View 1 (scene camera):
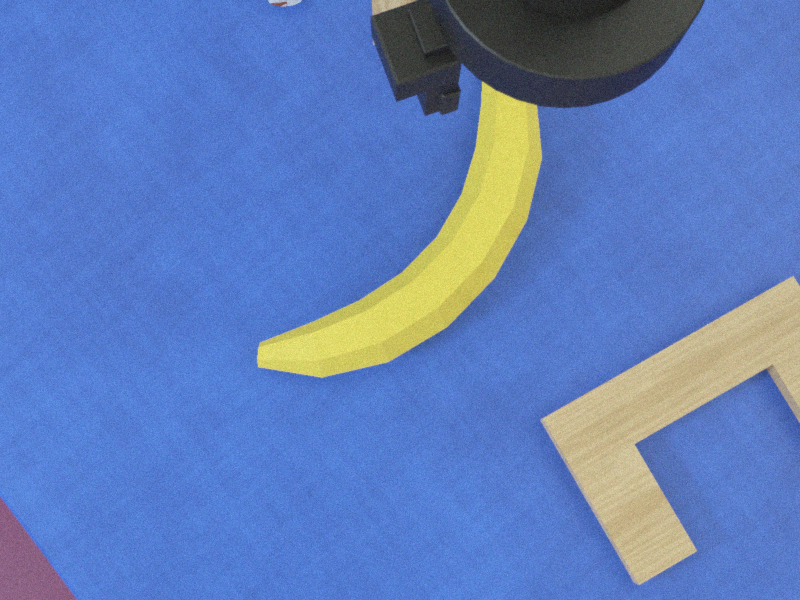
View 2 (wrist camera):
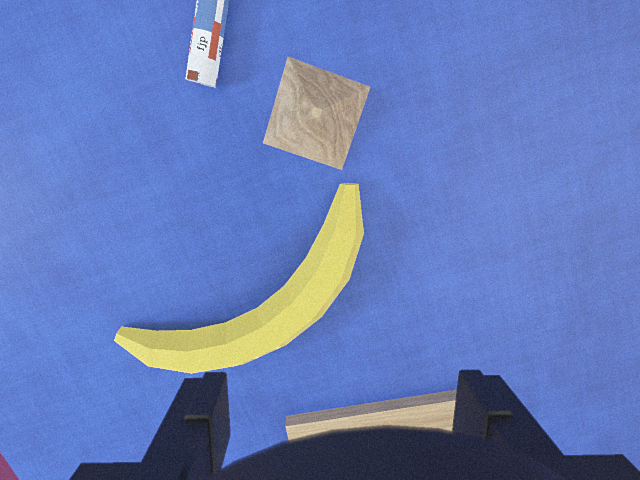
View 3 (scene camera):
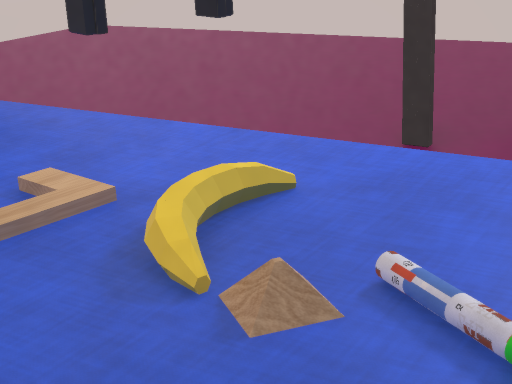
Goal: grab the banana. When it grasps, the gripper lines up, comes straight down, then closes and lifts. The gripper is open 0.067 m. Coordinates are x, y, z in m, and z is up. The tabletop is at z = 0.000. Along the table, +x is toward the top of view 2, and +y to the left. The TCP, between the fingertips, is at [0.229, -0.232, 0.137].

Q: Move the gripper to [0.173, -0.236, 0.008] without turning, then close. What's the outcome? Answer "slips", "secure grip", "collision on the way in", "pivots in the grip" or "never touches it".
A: collision on the way in

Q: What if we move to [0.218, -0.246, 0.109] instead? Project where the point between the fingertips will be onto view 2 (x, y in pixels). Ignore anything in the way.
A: [374, 378]

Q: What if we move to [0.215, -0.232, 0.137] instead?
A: [342, 443]

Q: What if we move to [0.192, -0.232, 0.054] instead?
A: [328, 358]

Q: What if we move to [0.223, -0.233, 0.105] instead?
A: [339, 359]

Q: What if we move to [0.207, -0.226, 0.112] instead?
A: [322, 410]
